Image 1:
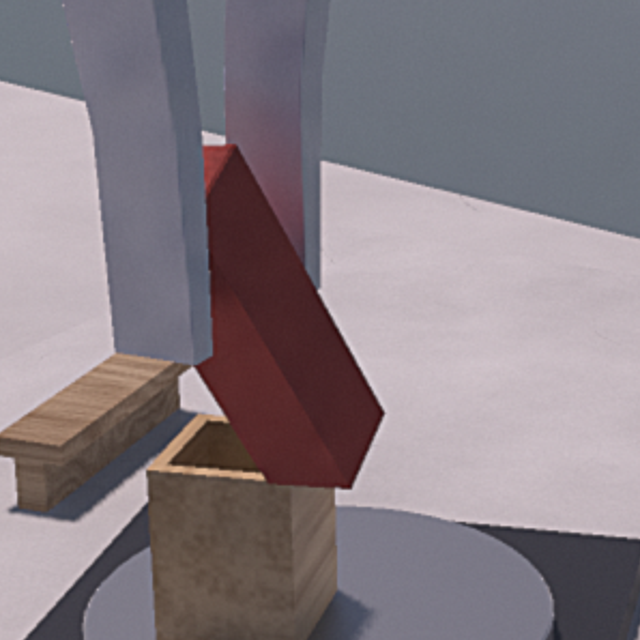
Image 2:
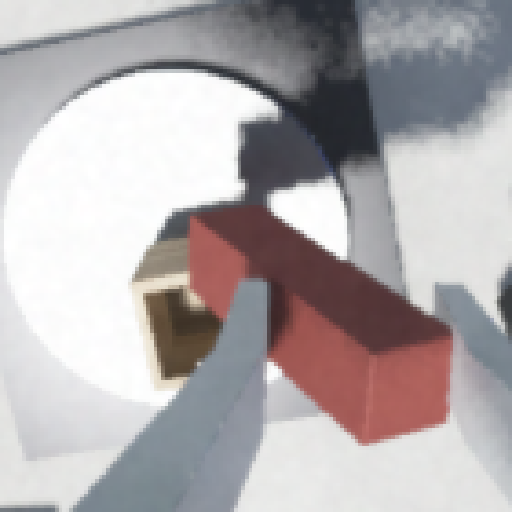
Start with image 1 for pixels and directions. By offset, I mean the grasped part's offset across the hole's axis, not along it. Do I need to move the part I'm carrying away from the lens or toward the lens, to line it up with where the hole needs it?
I need to move it away from the lens.
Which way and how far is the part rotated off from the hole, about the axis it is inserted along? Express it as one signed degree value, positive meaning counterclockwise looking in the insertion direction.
-12°
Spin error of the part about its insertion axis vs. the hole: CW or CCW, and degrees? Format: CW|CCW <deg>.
CW 12
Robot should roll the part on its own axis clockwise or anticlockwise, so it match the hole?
anticlockwise
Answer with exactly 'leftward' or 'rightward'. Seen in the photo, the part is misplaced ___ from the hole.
rightward
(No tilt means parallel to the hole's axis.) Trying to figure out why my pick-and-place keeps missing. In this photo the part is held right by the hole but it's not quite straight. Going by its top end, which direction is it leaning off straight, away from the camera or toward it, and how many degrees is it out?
Toward the camera, 23°
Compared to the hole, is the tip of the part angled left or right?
Right.
